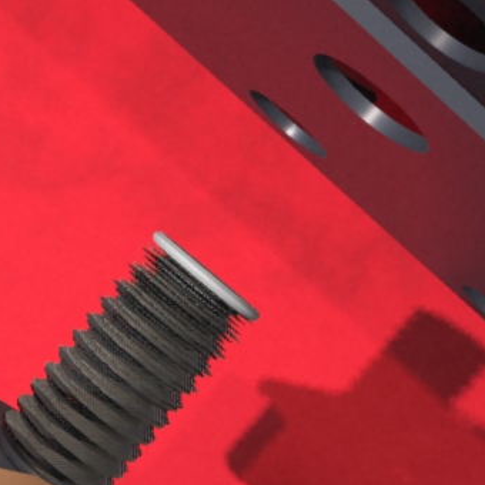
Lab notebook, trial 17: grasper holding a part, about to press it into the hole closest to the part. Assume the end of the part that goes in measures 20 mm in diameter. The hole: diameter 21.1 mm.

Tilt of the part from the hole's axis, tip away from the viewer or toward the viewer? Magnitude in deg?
toward, 1 degree
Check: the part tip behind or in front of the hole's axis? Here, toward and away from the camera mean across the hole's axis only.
in front
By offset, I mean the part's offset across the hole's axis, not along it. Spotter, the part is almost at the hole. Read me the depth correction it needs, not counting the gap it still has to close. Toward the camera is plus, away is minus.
-4.6 mm
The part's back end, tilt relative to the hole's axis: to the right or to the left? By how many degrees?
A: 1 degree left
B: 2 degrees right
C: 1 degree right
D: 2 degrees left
B
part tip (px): (209, 271)
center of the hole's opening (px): (369, 104)
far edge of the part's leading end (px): (210, 270)
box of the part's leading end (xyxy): [161, 231, 258, 312]
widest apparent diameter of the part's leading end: 127 px
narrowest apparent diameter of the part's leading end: 2 px
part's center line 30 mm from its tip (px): (77, 428)
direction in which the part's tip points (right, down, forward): [0.63, -0.76, -0.15]
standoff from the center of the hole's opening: 32.7 mm
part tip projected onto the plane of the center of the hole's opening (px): (369, 94)
